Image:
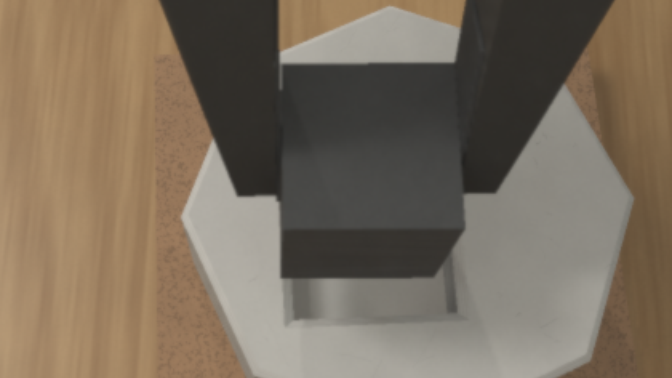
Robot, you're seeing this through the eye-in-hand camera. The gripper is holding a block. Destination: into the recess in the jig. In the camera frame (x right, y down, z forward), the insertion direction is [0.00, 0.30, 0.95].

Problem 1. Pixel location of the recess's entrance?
[370, 234]
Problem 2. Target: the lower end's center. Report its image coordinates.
[354, 205]
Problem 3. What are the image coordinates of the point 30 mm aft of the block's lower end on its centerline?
[370, 143]
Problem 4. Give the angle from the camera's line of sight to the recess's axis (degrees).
18°
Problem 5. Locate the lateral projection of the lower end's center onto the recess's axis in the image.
[375, 221]
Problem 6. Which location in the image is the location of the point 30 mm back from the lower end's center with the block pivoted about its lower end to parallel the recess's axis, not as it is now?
[370, 143]
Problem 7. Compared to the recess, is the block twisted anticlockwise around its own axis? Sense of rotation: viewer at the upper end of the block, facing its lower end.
no
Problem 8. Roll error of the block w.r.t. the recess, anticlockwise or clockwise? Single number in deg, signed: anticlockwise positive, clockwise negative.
-2
